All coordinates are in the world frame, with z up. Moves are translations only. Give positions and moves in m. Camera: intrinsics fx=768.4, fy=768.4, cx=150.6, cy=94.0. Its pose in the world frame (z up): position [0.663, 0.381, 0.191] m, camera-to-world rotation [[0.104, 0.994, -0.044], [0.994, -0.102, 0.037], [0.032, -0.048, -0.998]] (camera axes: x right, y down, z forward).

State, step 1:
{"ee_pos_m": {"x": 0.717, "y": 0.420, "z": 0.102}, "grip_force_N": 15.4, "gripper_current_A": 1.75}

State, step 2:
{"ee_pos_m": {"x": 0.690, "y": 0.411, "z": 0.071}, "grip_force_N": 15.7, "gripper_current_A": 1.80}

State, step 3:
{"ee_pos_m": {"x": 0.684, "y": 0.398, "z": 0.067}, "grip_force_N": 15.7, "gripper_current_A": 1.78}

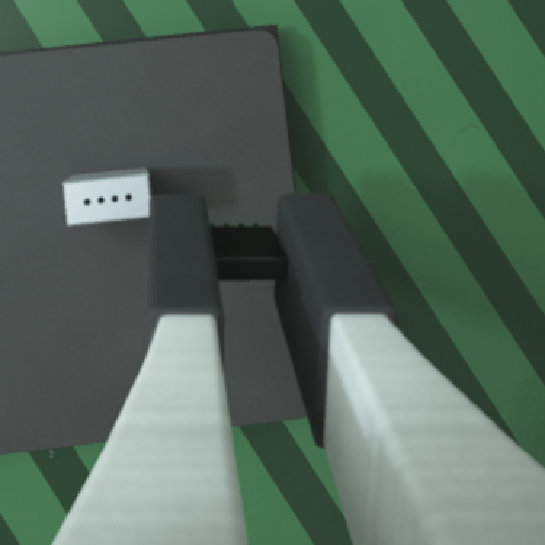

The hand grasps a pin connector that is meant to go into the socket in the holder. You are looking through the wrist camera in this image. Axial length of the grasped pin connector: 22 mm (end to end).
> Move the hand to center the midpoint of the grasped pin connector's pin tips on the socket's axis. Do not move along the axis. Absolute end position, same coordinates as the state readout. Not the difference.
{"x": 0.678, "y": 0.377, "z": 0.067}
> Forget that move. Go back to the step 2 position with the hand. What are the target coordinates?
{"x": 0.690, "y": 0.411, "z": 0.071}
